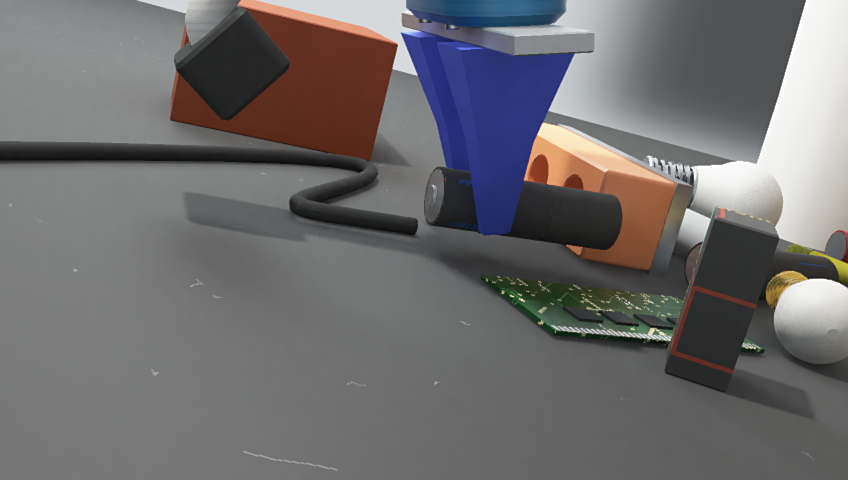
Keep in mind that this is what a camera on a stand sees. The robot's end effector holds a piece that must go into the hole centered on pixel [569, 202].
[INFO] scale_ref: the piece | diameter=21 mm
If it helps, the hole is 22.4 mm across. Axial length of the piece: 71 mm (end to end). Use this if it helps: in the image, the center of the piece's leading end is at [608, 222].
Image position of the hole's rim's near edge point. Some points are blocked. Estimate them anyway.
[581, 204]
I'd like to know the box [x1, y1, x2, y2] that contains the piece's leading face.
[594, 194, 623, 250]
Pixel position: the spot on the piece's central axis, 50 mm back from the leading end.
[486, 203]
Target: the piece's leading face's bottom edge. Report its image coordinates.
[603, 250]
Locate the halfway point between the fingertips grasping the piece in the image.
[482, 224]
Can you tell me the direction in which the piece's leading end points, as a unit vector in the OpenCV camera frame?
[0.93, 0.13, 0.33]
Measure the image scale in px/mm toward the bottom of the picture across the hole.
2.4
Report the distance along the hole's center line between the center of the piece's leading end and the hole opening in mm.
1.8 mm
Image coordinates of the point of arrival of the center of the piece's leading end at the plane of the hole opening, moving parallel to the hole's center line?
[612, 223]
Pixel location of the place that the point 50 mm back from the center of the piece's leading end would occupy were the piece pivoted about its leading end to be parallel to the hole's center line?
[485, 198]
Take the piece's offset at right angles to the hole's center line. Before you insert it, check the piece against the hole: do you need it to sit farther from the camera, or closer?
Farther
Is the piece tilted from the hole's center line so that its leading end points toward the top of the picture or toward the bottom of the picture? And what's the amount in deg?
Up, 2 degrees
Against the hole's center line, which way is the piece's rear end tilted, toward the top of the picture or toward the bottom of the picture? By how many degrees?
Down, 2 degrees
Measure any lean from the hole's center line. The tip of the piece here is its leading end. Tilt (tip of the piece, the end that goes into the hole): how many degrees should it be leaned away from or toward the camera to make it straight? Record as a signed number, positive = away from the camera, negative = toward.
-2°
